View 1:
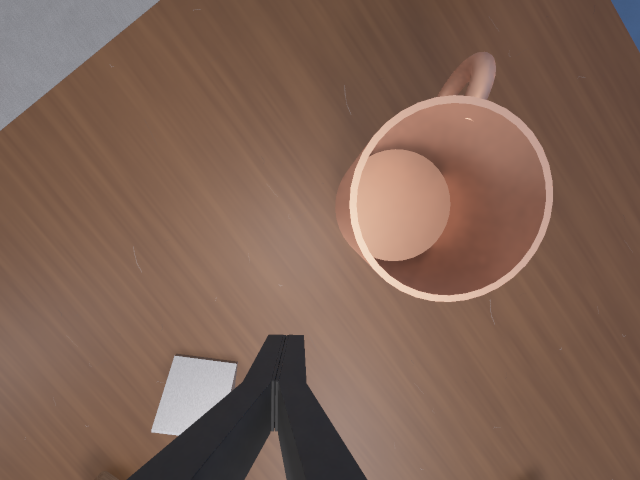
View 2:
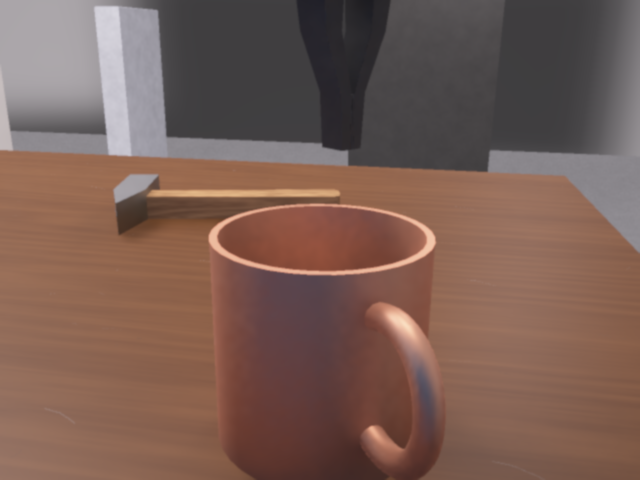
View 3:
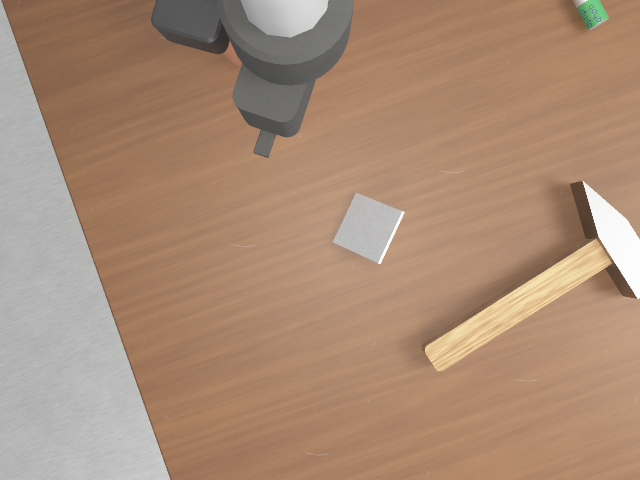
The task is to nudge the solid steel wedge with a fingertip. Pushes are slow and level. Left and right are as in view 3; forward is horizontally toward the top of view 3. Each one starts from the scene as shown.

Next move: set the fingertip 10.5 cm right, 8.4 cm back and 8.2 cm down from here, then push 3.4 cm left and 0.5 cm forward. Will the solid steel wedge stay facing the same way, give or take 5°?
No.

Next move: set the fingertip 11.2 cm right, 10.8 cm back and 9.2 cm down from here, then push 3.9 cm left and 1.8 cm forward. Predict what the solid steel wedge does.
It slides, and turns counterclockwise by about 20° (seen from above).

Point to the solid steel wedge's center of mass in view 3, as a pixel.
(373, 230)

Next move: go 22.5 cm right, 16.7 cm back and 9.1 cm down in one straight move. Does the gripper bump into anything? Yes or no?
Yes

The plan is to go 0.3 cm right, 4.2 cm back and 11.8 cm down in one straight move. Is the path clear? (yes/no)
no
